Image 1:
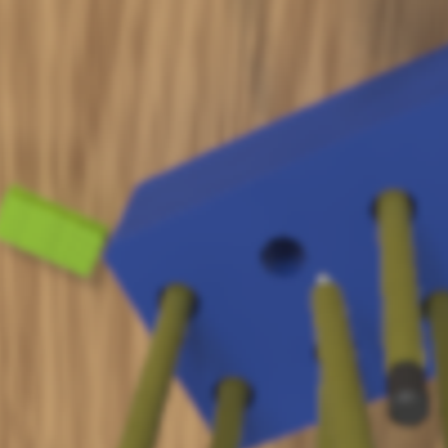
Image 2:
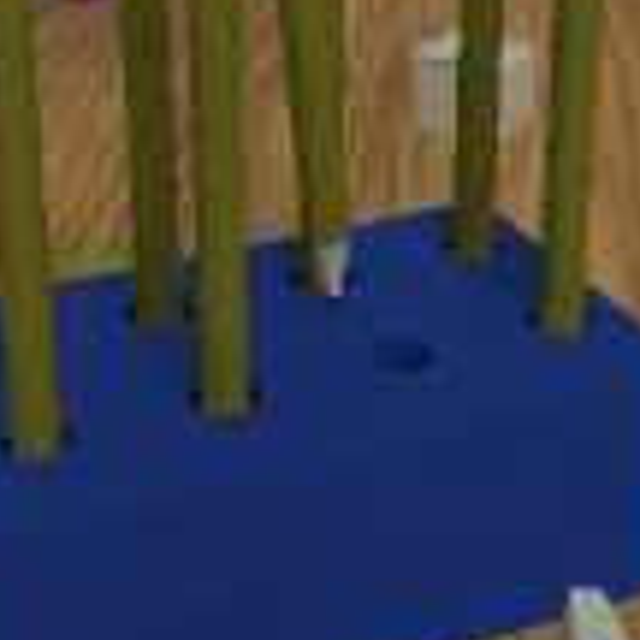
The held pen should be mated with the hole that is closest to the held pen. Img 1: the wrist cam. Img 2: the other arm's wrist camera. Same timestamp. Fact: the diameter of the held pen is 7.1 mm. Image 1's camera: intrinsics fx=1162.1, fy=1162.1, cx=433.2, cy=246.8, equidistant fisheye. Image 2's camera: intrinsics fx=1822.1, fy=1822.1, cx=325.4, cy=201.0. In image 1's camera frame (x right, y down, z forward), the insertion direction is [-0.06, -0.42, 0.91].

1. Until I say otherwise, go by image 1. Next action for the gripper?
Tilt the held pen's rear end 5° left and 4° to the far side, pivoting on its leading end. Move the held pen 9.4 mm left. Then slide it straight in.
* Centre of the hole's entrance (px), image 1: (283, 257)
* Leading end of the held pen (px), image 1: (322, 273)
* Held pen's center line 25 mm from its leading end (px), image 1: (330, 318)
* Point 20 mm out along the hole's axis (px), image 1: (278, 296)
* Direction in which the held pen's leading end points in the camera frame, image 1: [-0.15, -0.35, 0.92]
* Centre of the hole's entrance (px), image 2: (398, 355)
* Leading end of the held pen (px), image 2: (336, 312)
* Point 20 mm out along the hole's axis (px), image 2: (401, 235)
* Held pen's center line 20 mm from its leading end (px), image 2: (324, 194)
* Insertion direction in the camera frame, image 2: [0.00, 0.91, 0.41]
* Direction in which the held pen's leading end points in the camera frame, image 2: [0.09, 0.88, 0.47]
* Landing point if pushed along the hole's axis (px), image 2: (336, 353)
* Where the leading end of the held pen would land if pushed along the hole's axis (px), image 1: (323, 260)
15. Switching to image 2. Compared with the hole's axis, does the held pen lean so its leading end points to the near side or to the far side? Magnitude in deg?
4° to the far side
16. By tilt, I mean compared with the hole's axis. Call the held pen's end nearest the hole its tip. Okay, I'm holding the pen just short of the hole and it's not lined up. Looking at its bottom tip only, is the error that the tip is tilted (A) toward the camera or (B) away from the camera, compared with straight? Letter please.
B
